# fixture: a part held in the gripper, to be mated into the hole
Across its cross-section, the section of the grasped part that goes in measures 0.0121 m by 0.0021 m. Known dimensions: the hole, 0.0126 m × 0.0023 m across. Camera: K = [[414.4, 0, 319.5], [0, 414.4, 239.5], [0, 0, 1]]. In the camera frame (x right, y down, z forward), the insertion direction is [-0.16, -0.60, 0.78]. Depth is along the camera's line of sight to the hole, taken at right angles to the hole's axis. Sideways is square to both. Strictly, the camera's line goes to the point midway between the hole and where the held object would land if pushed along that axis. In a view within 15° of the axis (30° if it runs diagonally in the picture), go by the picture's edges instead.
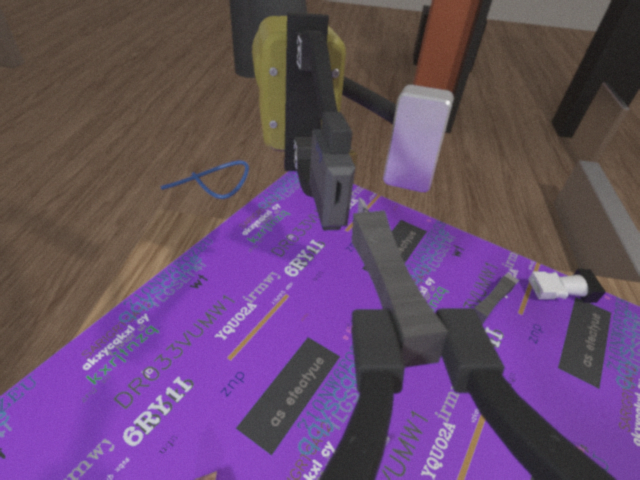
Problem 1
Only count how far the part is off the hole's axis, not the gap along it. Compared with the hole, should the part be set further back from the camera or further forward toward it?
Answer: Further back
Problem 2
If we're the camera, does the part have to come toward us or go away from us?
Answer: away from us
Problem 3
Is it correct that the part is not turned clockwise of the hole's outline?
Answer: Yes
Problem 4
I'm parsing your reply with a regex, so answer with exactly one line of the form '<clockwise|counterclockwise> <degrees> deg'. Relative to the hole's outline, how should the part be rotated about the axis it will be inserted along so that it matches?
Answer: clockwise 4 deg
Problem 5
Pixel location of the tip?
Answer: (360, 210)
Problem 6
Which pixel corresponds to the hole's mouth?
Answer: (338, 193)
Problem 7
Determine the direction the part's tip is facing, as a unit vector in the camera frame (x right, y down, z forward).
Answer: [-0.17, -0.61, 0.78]
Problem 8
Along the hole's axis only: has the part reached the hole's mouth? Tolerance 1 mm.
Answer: No
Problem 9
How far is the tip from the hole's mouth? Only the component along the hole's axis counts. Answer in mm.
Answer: 18.7 mm
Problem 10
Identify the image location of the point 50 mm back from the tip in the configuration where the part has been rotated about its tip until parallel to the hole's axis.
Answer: (403, 308)
